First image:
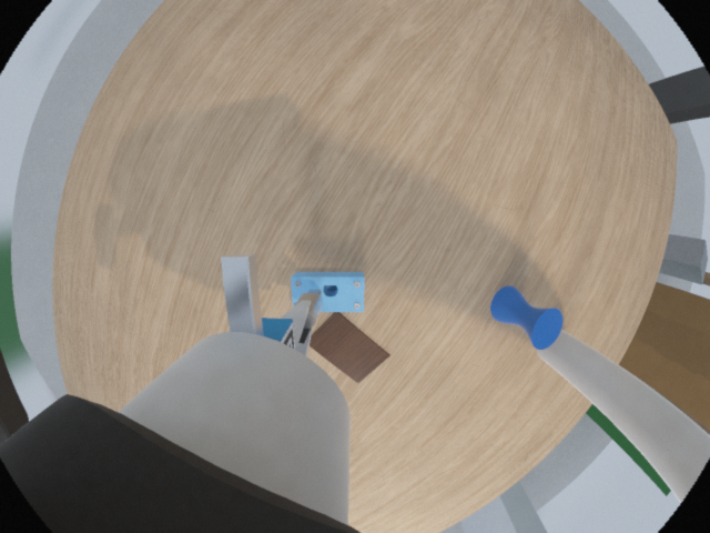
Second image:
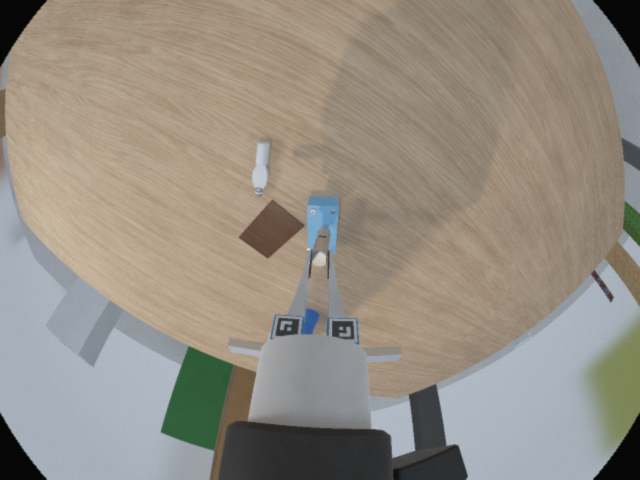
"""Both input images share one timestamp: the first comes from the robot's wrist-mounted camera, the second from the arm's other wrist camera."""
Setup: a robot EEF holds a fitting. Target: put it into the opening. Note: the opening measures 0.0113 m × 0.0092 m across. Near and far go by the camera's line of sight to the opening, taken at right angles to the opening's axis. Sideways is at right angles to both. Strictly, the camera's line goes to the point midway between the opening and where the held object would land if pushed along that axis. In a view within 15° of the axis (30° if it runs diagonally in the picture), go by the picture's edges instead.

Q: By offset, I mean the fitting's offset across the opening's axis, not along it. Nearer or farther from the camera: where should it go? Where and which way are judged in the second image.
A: farther

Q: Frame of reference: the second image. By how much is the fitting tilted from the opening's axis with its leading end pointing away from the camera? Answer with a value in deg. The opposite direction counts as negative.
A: 2

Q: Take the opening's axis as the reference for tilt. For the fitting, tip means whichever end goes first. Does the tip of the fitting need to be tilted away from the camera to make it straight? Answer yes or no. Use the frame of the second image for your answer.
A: no

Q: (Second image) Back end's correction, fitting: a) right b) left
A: a

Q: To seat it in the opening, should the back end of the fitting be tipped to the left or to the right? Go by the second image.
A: right

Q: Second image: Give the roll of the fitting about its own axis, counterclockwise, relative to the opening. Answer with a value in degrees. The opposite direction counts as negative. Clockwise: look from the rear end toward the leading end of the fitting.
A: 0

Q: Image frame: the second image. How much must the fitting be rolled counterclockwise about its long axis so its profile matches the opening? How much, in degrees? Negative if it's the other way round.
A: 0
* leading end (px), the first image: [315, 292]
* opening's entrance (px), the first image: [330, 289]
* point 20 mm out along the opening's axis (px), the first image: [327, 297]
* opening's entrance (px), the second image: [326, 234]
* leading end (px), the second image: [326, 228]
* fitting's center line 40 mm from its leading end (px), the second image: [319, 254]
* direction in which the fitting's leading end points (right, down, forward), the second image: [0.14, -0.56, 0.82]
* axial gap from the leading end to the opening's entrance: 6.0 mm
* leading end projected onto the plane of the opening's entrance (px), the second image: [326, 224]
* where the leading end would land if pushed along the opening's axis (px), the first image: [316, 290]

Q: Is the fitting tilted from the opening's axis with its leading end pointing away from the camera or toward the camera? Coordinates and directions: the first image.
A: toward
